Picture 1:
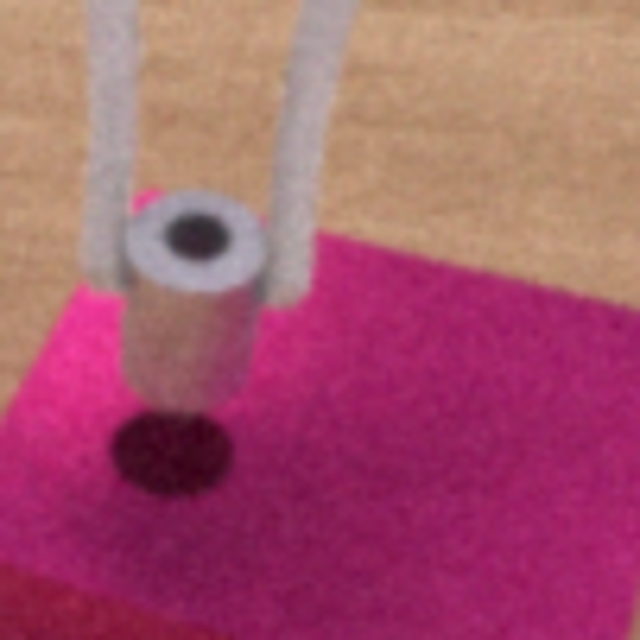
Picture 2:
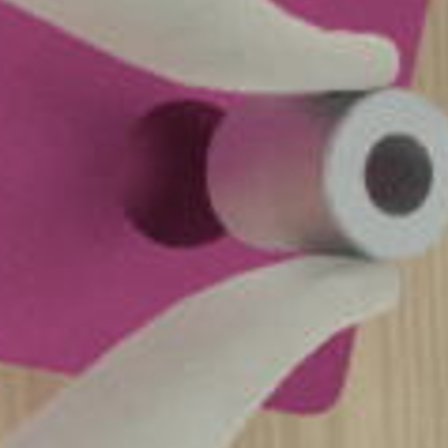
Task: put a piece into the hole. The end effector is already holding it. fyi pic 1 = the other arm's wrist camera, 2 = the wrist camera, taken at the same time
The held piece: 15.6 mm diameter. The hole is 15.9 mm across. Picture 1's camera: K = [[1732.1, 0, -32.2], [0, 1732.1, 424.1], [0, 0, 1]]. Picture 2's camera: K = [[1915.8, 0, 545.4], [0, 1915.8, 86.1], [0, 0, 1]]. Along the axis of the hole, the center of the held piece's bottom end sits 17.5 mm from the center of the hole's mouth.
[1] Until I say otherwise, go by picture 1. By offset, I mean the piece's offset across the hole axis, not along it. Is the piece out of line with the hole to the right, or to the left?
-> right
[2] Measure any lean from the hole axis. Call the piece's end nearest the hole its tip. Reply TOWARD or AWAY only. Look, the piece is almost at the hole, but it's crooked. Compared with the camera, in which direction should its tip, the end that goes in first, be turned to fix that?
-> TOWARD
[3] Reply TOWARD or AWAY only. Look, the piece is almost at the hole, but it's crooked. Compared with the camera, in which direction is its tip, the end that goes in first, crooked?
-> AWAY
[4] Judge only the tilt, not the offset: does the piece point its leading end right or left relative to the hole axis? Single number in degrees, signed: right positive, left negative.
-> -1
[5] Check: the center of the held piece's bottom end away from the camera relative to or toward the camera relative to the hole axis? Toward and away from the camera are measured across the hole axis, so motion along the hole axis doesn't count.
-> toward
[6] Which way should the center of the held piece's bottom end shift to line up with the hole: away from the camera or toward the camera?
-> away
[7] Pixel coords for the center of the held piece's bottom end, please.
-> (185, 362)
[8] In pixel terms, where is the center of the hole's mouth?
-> (172, 450)
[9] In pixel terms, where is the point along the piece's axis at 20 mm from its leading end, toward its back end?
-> (196, 244)
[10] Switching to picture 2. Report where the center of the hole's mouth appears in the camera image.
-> (186, 173)
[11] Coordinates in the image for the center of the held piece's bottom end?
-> (276, 170)
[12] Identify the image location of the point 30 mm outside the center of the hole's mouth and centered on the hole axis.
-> (319, 185)
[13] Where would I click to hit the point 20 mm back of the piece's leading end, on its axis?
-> (392, 174)
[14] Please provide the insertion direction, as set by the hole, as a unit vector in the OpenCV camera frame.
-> [-0.56, 0.00, 0.83]
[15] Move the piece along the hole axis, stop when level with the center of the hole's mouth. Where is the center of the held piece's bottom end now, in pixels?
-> (202, 165)
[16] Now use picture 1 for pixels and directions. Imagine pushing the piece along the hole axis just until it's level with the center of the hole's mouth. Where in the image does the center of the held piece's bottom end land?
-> (177, 461)
